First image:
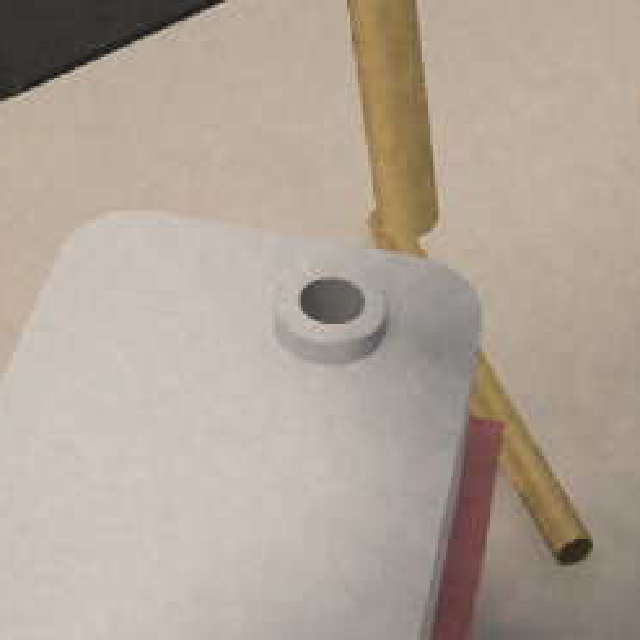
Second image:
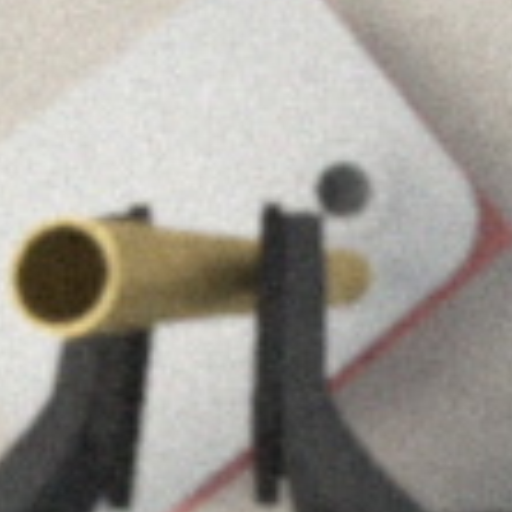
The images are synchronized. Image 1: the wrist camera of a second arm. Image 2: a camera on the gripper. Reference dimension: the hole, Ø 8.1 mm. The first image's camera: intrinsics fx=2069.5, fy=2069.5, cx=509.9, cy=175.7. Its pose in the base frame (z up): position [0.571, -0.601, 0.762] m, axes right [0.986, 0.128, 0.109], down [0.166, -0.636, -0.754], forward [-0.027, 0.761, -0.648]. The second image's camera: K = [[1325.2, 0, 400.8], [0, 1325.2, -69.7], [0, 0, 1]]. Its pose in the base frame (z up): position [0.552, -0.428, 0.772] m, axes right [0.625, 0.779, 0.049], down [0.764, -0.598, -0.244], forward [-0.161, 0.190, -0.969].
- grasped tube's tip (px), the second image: (343, 277)
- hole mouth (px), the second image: (343, 190)
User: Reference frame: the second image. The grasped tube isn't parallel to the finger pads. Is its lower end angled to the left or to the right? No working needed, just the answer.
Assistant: right
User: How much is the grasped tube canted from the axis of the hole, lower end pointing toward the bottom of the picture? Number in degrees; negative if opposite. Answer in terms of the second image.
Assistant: 1
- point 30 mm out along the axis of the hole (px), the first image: (346, 110)
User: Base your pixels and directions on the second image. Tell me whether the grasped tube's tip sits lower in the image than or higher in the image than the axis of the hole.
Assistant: lower
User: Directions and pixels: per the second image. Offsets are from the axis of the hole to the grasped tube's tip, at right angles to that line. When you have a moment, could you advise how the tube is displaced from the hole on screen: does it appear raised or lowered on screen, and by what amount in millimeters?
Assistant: Lowered, 11.5 mm
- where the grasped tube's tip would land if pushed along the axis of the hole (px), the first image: (393, 354)
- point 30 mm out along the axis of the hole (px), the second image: (345, 176)
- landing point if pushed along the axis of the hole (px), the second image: (342, 275)
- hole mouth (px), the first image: (331, 300)
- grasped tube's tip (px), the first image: (408, 215)
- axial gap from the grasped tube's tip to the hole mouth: 22.3 mm
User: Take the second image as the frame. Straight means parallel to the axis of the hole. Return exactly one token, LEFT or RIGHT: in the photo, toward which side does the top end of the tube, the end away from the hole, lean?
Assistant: LEFT
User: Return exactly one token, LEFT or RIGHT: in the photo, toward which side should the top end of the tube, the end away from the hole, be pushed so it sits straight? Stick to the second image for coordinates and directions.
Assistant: RIGHT
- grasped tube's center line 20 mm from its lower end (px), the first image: (393, 91)
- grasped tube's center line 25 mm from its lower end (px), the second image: (296, 277)
